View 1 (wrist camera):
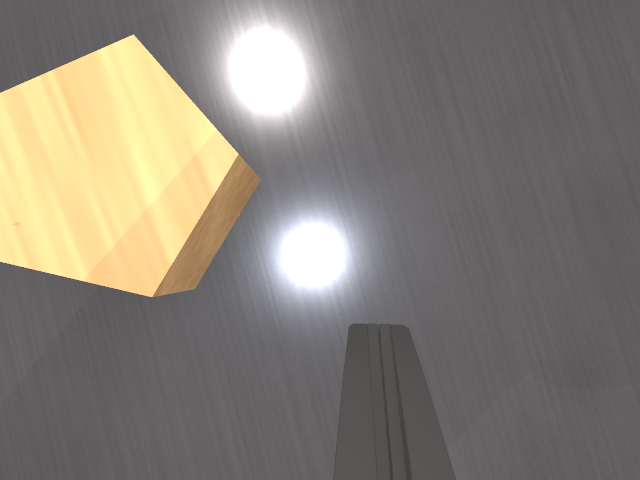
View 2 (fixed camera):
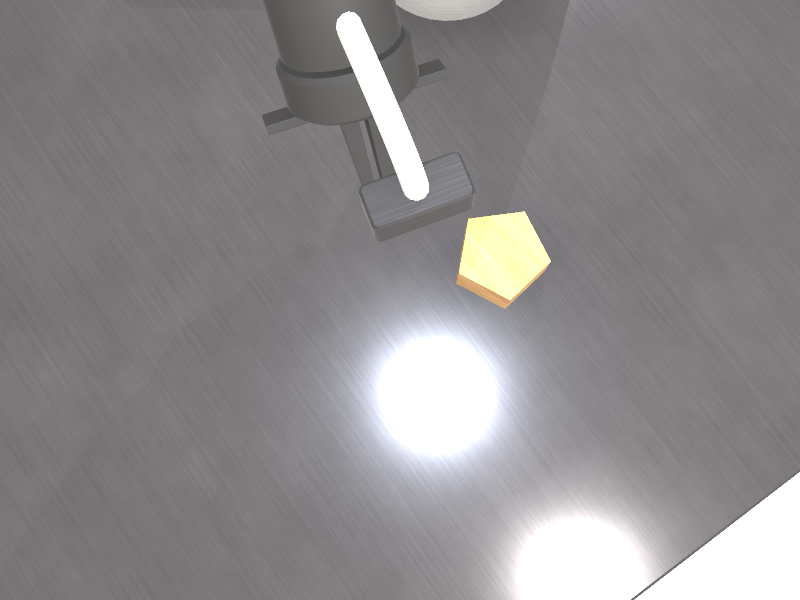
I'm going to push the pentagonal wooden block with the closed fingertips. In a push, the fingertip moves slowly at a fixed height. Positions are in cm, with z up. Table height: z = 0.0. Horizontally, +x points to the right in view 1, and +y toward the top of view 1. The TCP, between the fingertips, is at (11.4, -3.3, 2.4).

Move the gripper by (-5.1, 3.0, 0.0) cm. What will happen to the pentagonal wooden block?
It slides along with almost no turn.

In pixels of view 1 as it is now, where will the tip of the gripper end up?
(159, 199)

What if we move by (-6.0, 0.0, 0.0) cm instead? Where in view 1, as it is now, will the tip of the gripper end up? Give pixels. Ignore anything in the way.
(115, 330)
